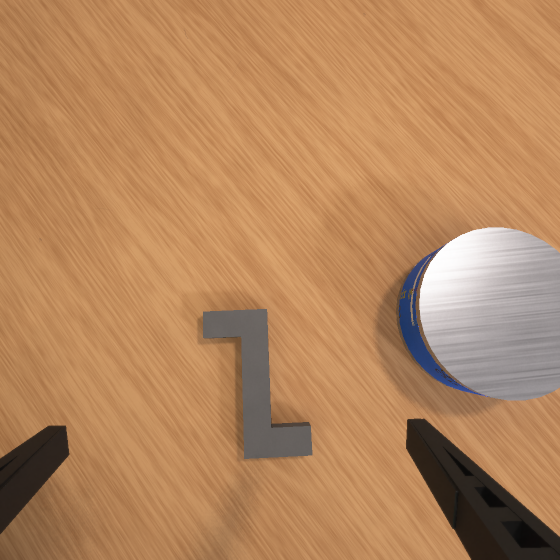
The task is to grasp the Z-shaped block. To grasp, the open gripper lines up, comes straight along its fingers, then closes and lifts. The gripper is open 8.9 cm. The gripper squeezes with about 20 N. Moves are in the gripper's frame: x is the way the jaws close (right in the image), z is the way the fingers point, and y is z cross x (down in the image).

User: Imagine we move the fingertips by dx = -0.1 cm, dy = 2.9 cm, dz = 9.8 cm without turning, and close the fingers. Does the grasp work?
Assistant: Yes.

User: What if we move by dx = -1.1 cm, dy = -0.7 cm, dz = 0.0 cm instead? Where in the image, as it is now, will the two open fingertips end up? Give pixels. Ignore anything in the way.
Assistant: (23, 414) and (367, 408)

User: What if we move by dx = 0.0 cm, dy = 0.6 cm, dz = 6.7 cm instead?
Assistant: (154, 363) and (353, 360)
